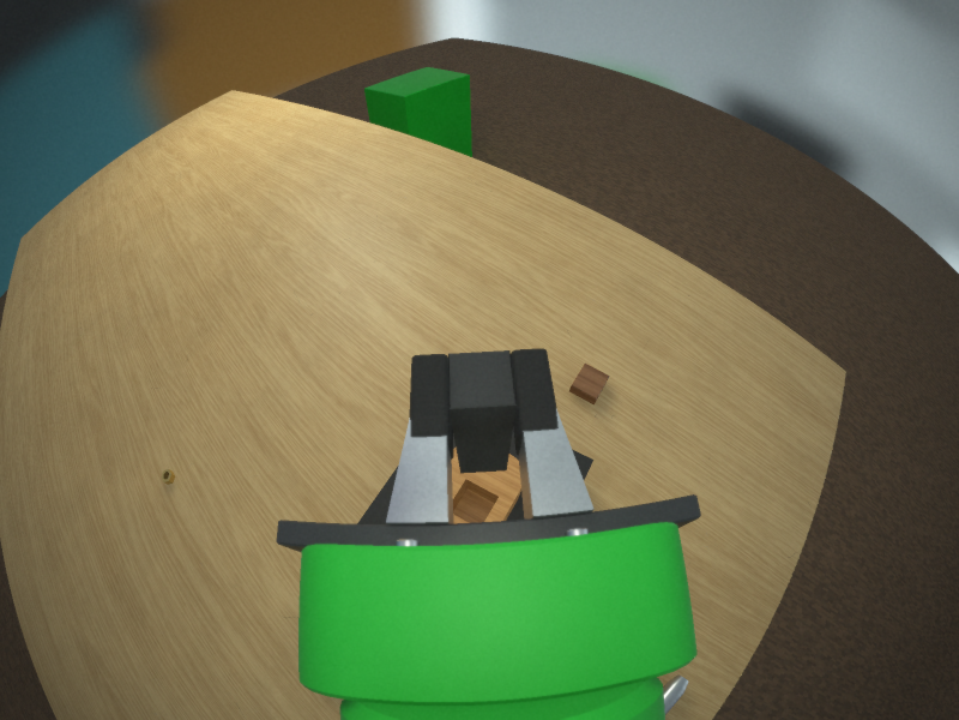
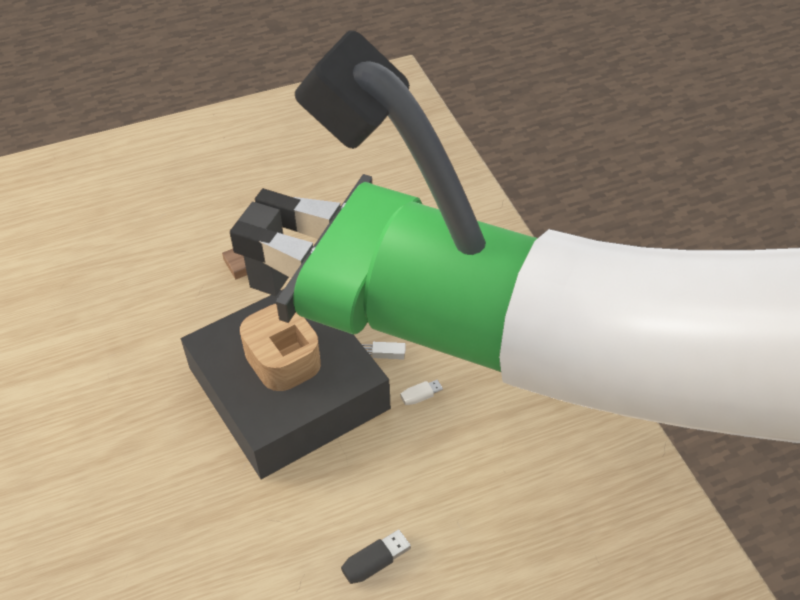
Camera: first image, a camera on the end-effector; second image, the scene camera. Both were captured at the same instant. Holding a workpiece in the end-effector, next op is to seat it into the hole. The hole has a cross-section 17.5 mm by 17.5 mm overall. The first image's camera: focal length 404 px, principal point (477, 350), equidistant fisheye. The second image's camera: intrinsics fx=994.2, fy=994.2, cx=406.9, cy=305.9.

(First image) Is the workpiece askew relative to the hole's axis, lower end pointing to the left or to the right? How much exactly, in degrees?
0 degrees
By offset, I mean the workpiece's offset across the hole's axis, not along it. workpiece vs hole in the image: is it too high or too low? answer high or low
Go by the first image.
high
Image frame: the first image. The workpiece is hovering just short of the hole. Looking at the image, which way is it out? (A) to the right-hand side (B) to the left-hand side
A
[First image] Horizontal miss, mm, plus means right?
4.6 mm
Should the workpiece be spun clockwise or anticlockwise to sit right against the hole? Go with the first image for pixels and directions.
clockwise
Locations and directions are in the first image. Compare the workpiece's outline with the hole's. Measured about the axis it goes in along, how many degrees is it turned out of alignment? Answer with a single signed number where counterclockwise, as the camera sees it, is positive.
+33 degrees
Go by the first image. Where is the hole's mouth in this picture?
(472, 503)
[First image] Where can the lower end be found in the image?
(482, 451)
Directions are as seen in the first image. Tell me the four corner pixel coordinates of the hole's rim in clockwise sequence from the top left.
(466, 478), (499, 496), (479, 528), (446, 510)
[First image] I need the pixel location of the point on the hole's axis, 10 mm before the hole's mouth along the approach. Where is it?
(472, 498)
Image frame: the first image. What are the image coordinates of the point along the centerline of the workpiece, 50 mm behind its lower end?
(481, 382)
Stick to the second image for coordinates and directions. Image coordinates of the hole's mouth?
(289, 340)
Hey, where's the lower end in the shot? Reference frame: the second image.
(270, 282)
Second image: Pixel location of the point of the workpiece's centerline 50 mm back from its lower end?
(258, 218)
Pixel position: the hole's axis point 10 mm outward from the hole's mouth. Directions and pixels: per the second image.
(287, 329)
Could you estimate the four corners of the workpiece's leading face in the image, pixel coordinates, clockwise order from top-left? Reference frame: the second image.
(264, 267), (290, 276), (276, 296), (249, 288)
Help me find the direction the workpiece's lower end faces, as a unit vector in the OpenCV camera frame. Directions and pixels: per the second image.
[0.01, 0.65, 0.76]
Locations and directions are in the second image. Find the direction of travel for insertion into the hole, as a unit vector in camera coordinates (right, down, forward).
[0.01, 0.65, 0.76]
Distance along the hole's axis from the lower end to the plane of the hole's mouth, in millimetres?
41.6 mm
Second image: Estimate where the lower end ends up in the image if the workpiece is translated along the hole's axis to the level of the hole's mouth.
(278, 329)
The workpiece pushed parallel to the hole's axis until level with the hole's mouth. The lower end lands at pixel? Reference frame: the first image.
(482, 482)
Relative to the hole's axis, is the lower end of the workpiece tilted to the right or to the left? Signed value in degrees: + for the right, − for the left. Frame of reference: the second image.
0
